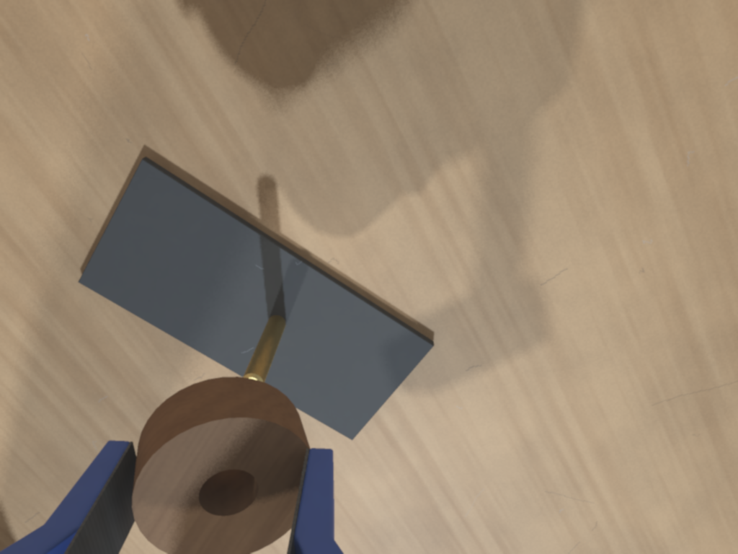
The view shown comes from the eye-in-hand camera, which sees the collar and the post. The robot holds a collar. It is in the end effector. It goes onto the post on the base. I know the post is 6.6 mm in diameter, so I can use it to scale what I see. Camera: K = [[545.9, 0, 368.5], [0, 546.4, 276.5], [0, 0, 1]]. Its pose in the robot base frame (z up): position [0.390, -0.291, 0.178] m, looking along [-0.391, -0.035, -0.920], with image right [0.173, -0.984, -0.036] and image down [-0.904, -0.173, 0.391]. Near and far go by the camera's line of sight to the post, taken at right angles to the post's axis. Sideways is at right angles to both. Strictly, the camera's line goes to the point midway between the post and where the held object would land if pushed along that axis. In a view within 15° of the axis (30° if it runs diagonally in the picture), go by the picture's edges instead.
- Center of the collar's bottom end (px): (223, 445)
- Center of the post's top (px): (251, 384)
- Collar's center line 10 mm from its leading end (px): (227, 474)
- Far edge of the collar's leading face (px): (201, 508)
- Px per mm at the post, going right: 3.4
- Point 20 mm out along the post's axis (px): (234, 428)
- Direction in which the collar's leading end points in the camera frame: [-0.30, -0.37, 0.88]
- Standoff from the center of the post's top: 34.0 mm
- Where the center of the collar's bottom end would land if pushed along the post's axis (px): (256, 366)

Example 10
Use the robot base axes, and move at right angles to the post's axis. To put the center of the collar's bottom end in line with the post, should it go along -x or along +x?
-x

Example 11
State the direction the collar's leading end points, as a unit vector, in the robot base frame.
[-0.06, 0.33, -0.94]

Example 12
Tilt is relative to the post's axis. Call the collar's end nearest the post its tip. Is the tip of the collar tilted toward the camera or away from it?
away

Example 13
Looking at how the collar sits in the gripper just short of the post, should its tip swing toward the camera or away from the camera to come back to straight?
Its tip should swing 8° toward the camera.

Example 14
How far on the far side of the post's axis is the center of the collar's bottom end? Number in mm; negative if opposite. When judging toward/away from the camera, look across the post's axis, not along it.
-6.6

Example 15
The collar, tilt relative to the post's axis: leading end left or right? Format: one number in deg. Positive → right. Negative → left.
-18

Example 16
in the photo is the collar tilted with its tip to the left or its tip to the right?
left

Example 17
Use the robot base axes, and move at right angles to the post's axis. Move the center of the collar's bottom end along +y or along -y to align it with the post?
+y
